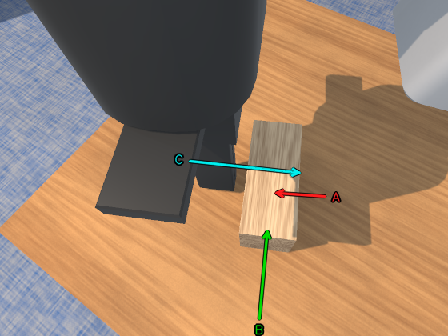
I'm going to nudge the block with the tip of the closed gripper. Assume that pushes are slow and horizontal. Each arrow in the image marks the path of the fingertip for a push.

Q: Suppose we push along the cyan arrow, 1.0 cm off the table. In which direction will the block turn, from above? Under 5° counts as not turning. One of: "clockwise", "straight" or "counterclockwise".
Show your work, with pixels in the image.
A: The push goes from (189, 161) to (298, 172).
In the image, it goes mostly right.
The center of mass is at (270, 185).
The push's line passes above the center of mass.
Pushing right, above the center of mass, turns it clockwise.
Answer: clockwise
